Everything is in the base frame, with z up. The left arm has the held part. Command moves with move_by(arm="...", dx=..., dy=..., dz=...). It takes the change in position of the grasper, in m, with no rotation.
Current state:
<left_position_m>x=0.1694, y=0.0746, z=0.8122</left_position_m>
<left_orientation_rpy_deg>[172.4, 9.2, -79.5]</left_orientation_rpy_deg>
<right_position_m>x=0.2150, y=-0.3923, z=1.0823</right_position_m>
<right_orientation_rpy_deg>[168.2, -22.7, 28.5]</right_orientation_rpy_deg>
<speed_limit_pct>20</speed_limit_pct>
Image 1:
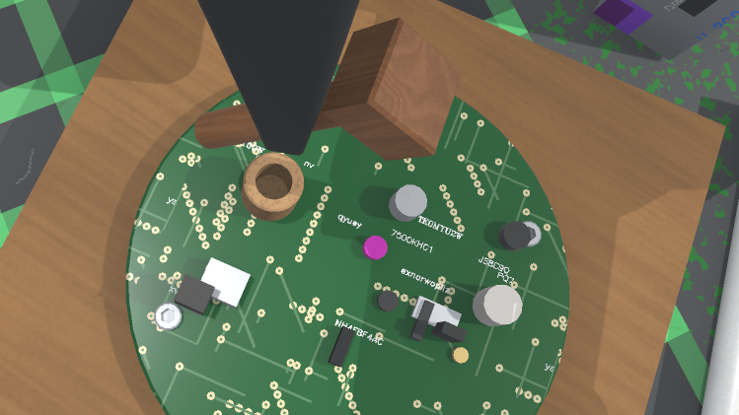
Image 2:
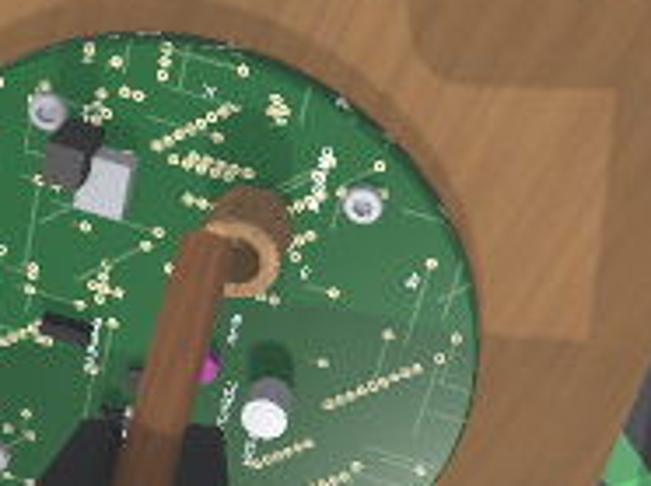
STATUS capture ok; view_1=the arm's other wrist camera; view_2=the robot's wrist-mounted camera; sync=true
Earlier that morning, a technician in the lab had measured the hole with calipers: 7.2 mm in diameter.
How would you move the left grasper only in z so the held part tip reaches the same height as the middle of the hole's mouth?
move_by(arm="left", dx=0.0000, dy=0.0000, dz=-0.0201)
